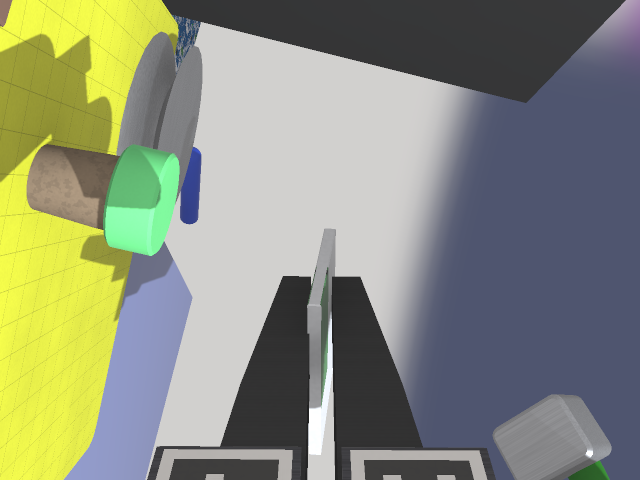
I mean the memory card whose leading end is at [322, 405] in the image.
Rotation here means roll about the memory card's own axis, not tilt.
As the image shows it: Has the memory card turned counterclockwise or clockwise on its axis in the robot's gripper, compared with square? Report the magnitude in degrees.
clockwise, 6°
